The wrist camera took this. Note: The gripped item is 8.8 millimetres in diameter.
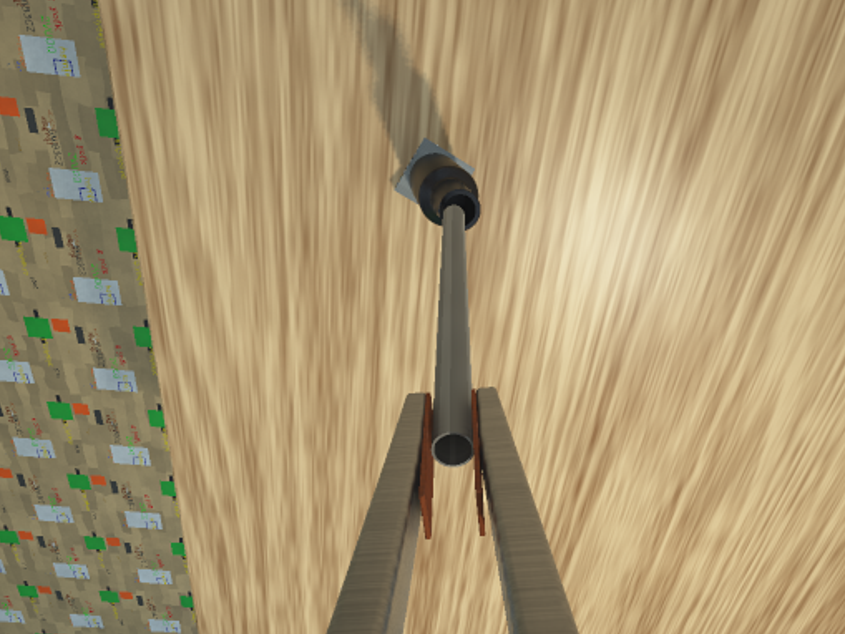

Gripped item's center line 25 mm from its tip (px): (453, 235)
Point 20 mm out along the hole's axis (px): (467, 219)
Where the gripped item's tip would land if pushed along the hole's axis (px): (450, 211)
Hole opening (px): (459, 210)

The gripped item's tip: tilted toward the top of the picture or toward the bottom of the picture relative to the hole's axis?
Up

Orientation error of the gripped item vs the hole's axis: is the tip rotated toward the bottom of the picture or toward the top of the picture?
Up
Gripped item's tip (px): (453, 215)

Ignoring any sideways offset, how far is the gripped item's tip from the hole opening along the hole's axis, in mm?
Can't tell exactly when looking along the axis: probably 0 to 30 mm. A look from the side would help.
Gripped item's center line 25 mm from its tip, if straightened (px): (462, 227)
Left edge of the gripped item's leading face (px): (443, 215)
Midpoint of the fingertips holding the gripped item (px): (453, 410)
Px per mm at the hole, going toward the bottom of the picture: 2.4

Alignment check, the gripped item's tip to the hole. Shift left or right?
Right

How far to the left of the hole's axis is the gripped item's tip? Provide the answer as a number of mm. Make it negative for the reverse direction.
3.9
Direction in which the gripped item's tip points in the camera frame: [0.01, -0.47, 0.88]
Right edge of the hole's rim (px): (475, 210)
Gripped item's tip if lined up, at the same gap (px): (463, 214)
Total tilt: 10 degrees
